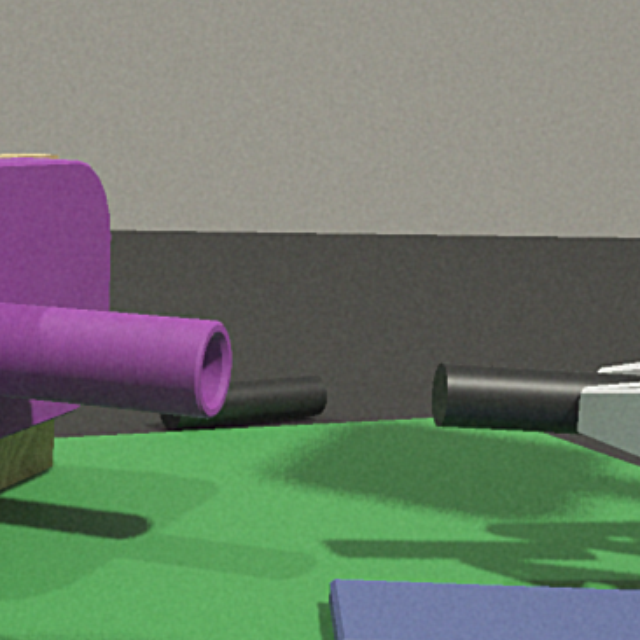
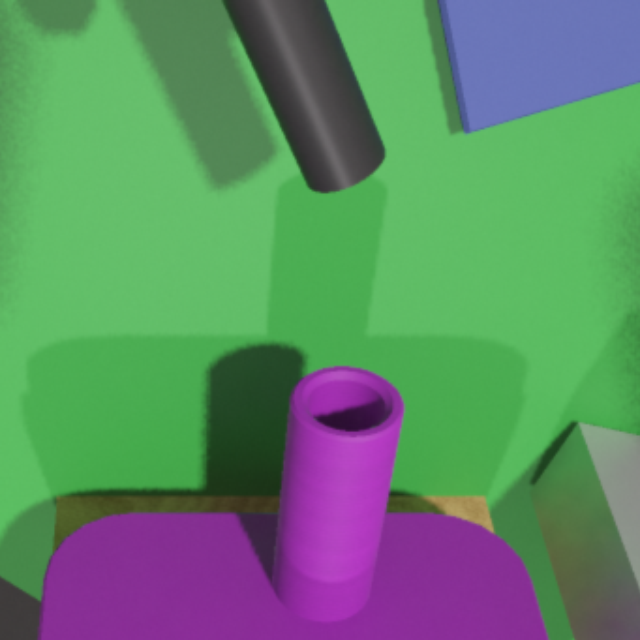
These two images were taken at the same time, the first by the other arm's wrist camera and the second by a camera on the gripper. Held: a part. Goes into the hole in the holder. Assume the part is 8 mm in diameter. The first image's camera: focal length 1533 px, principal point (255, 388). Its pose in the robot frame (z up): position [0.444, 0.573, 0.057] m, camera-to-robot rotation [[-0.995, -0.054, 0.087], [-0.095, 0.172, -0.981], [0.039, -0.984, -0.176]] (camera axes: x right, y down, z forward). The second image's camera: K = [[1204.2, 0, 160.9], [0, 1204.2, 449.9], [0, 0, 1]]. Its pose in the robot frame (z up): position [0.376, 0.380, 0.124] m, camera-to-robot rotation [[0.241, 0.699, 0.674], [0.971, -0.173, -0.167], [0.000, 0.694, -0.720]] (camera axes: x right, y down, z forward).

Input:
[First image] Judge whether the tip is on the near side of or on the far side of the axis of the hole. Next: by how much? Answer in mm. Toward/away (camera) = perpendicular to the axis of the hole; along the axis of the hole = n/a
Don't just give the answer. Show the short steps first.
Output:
The first image: tip at (439, 394), hole at (215, 370)
The second image: tip at (345, 166), hole at (347, 400)
Let g be the gap along the axis, d the offset away from the first image's camera, and s the offset downward in the first image
s ≈ 0.4 mm
In the first image it looks 28.1 mm out along the axis: 0.94 g + 0.35 d = 28.1
In the second image it looks -3.3 mm across the axis (right is positive): -1.0 d - 0.03 s = -3.3
Solving: g = 28.7 mm, d = 3.3 mm
Answer: far side, 3.3 mm

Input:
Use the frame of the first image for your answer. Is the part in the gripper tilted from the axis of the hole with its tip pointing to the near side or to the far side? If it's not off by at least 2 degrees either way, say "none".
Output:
near side
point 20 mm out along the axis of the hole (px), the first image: (365, 384)
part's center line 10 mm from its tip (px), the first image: (517, 399)
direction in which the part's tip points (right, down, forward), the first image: [-0.99, -0.06, -0.13]
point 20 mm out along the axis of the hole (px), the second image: (369, 249)
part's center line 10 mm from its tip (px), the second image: (306, 75)
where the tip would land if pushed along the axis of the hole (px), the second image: (318, 394)
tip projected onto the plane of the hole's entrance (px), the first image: (224, 373)
